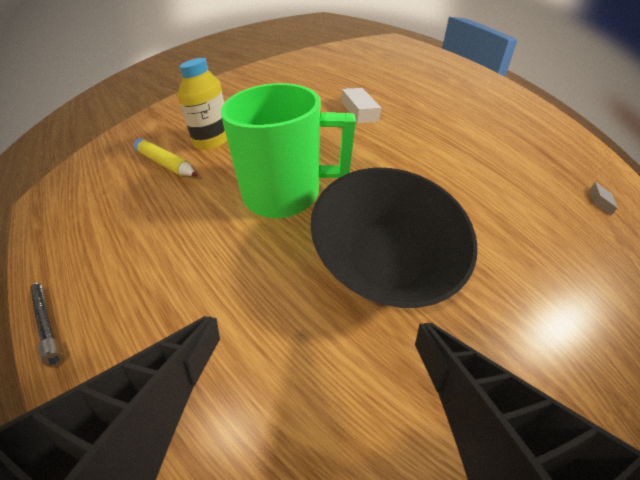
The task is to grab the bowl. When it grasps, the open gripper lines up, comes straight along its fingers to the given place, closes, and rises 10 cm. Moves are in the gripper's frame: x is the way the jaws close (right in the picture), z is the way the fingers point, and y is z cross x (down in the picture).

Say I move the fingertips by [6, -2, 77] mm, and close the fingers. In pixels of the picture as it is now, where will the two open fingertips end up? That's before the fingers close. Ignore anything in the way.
[266, 261] and [389, 265]

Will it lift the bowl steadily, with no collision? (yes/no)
no

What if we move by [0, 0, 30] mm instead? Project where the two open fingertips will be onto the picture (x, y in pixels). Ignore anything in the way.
[238, 296] and [398, 301]

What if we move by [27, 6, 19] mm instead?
[288, 321] and [451, 320]

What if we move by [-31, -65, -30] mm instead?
[78, 171] and [364, 157]

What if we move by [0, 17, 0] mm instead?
[224, 360] and [409, 365]
